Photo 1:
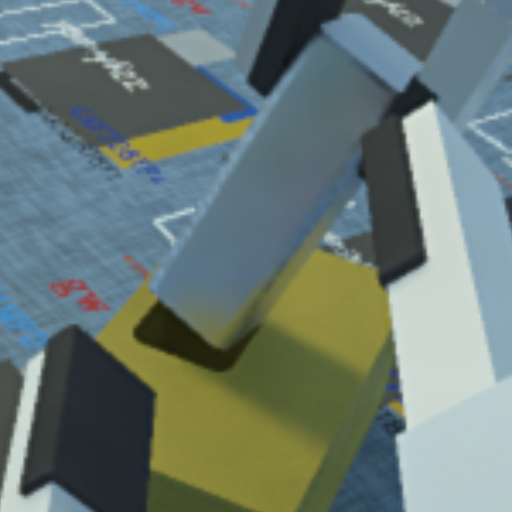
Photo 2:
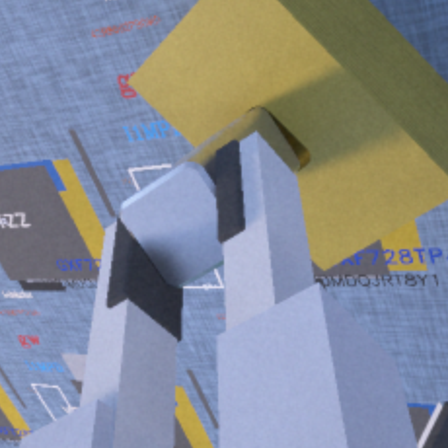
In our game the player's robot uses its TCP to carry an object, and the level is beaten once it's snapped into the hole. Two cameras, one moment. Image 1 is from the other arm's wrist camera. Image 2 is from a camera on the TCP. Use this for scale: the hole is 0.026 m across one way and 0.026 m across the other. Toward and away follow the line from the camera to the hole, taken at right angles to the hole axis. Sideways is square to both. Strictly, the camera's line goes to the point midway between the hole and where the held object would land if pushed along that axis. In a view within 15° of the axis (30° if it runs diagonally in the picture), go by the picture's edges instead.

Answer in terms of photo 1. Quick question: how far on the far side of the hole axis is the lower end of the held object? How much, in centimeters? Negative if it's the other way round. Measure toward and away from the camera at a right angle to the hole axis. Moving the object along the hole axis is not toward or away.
0.20
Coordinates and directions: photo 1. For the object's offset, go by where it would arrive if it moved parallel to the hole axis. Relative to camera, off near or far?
Far
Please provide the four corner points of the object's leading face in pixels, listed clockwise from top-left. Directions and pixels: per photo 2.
(205, 144), (261, 107), (299, 166), (243, 200)
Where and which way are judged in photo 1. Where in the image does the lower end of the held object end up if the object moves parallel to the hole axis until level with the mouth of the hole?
(202, 322)
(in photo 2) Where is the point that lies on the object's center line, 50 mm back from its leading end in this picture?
(211, 197)
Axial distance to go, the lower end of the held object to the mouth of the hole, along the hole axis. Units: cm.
0.54 cm
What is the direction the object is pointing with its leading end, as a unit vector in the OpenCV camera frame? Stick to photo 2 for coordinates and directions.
[0.28, -0.30, 0.91]
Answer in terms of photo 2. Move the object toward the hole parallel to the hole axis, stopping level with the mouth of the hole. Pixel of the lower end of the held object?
(257, 146)
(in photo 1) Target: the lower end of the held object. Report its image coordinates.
(204, 304)
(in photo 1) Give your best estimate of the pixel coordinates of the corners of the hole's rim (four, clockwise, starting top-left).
(172, 281), (267, 316), (226, 376), (125, 338)
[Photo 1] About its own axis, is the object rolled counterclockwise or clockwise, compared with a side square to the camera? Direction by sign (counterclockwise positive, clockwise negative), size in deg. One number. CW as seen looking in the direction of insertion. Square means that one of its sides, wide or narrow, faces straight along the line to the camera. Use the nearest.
-12
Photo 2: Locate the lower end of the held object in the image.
(252, 154)
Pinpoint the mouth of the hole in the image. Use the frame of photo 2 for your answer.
(262, 150)
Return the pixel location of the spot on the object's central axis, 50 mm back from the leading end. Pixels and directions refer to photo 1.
(313, 146)
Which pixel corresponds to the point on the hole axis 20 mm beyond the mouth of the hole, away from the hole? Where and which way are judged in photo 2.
(240, 184)
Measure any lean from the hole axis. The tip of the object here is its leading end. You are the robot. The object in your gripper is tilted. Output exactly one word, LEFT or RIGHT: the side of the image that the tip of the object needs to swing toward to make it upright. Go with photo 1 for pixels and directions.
RIGHT
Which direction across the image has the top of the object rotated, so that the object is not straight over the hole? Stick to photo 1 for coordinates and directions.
Right
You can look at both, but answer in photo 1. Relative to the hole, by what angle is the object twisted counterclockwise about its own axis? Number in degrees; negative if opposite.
-9
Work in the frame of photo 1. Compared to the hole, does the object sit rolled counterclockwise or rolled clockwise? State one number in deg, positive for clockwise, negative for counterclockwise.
9
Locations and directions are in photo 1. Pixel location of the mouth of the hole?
(198, 327)
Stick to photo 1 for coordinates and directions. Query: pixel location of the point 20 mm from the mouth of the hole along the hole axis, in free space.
(208, 260)
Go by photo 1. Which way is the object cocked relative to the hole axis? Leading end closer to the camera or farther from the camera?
Closer
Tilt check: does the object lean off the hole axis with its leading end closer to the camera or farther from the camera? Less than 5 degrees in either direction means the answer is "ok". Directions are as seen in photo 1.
ok
